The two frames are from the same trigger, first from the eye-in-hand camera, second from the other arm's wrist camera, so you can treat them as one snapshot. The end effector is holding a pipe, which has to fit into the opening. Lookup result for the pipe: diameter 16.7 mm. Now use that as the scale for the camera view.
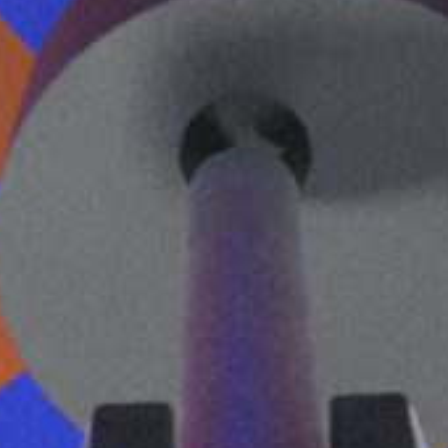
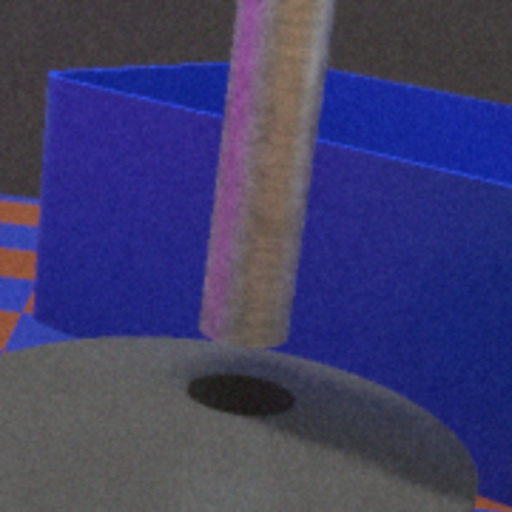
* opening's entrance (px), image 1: (245, 155)
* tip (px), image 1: (243, 197)
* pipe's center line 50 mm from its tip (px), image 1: (249, 373)
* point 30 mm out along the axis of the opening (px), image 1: (248, 242)
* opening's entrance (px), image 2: (241, 394)
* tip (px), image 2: (243, 332)
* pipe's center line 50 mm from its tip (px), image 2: (279, 61)
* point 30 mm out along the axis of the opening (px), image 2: (260, 243)
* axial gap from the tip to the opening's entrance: 12.7 mm
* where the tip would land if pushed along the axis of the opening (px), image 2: (235, 394)
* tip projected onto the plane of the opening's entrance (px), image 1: (242, 162)
